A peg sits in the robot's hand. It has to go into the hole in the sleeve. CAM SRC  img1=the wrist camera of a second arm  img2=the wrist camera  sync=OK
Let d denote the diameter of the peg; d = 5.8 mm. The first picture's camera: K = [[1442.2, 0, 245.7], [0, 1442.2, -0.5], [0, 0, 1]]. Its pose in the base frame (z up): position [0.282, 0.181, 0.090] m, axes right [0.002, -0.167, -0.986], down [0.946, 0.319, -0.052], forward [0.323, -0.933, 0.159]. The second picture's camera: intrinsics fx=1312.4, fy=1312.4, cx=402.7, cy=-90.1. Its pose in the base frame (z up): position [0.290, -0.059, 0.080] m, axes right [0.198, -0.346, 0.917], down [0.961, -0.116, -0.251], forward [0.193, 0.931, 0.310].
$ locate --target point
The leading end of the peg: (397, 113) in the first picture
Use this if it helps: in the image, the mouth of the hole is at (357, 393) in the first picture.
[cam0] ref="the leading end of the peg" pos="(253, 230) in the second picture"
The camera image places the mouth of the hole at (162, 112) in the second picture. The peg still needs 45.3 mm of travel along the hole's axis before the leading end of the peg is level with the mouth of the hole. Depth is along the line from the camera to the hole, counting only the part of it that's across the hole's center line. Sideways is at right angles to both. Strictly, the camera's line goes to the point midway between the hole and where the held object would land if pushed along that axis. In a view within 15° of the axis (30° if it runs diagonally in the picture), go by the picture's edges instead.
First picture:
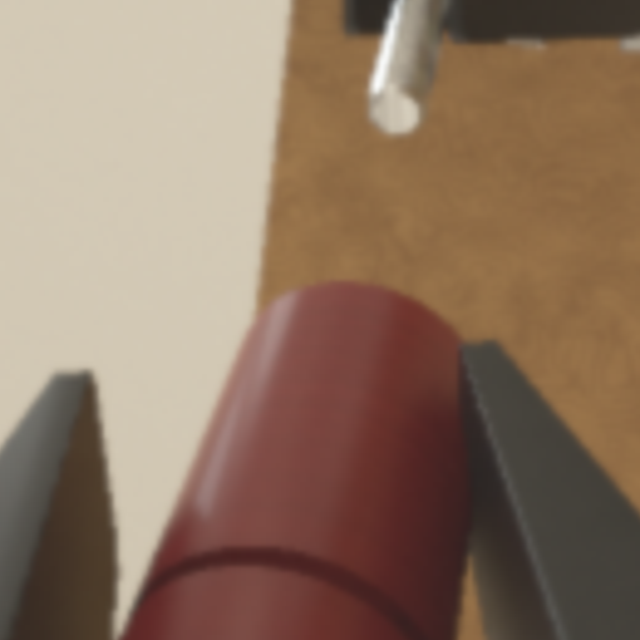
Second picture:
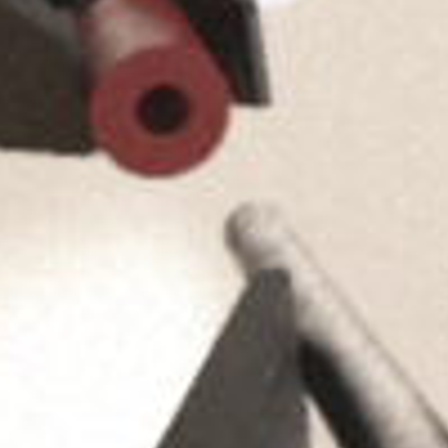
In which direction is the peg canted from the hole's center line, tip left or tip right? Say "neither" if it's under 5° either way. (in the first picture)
neither
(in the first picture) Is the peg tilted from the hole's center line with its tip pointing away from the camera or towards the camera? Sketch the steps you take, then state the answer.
Tip at (397, 113)
20 mm back along its center line: (418, 25)
If it were straight, that would be at (420, 40)
The difference has a component of 14.1 px towards the camera
At about 8.54 px/mm, that's 14.1 / 8.54 = 1.7 mm
Its rear end leans asin(1.7 / 20) = 5° that way, so its tip points away from the camera
So: away
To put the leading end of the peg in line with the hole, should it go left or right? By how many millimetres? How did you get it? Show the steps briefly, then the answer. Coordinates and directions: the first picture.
Tip at (397, 113), hole at (357, 393)
Gap along the axis ≈ 45.3 mm
Pushed straight in, it lands at (311, 382)
Its miss has a component of 47.1 px left
Scale that way ≈ 14.99 px/mm
Offset = 47.1 / 14.99 = 3.1 mm
So: right, 3.1 mm
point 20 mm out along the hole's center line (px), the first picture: (395, 248)
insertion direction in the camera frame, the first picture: [-0.22, 0.33, -0.92]
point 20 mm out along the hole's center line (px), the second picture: (183, 160)
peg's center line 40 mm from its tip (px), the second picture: (366, 401)
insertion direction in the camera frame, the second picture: [-0.29, -0.12, 0.95]
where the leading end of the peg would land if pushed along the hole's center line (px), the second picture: (186, 102)
